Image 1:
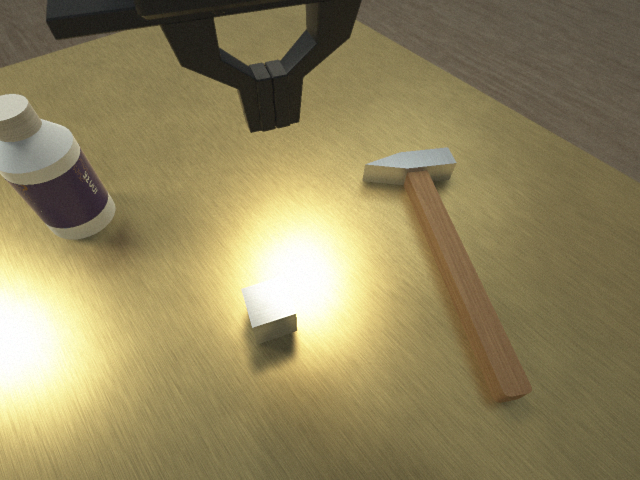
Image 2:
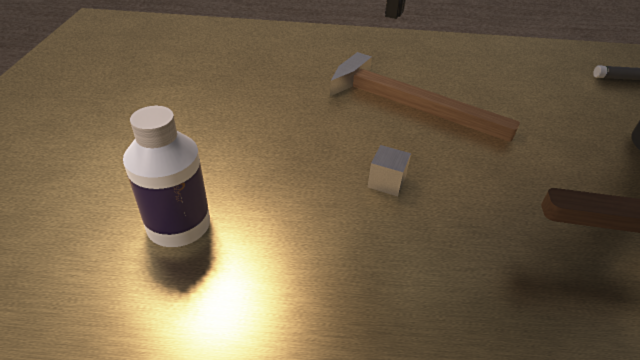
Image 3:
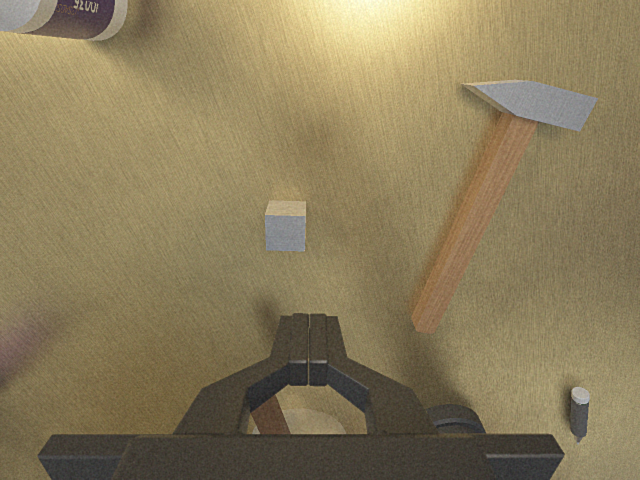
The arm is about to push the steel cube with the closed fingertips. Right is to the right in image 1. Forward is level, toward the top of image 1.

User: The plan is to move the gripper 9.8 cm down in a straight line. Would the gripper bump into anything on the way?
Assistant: No.
